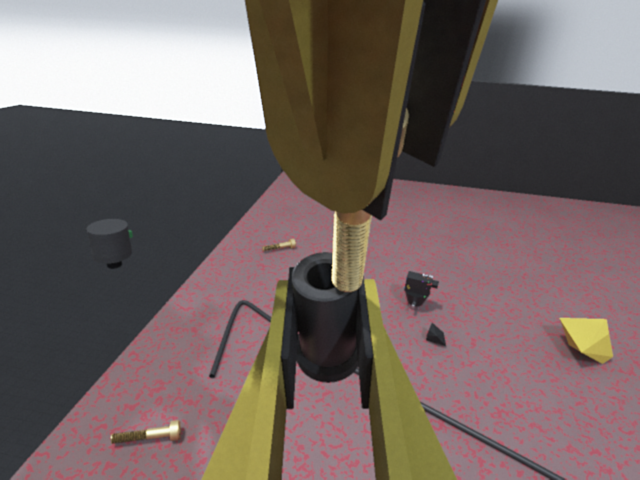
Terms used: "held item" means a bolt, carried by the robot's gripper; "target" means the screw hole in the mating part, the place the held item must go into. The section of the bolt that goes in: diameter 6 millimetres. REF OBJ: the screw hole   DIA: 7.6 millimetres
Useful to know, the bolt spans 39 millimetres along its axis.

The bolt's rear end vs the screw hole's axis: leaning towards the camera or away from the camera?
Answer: Towards
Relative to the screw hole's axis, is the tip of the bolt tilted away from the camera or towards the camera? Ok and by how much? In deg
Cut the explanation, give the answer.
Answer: 8.8° away
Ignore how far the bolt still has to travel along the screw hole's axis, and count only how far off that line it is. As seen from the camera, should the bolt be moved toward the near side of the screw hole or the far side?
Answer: far
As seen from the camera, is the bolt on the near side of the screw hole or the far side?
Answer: near
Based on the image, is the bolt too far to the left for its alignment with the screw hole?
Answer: No
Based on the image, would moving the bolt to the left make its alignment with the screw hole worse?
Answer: No
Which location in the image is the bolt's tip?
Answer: (347, 279)
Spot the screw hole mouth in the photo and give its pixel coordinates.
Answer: (324, 274)
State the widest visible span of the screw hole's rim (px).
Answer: 37
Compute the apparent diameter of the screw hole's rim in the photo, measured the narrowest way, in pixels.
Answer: 27
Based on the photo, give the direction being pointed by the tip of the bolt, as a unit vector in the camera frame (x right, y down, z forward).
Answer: [0.00, 0.62, 0.78]
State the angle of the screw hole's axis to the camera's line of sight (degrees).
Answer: 42.5
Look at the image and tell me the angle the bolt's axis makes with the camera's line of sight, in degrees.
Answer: 33.0
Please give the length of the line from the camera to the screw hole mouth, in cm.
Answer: 8.6 cm
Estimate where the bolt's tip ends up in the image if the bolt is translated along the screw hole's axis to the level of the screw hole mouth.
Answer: (347, 286)
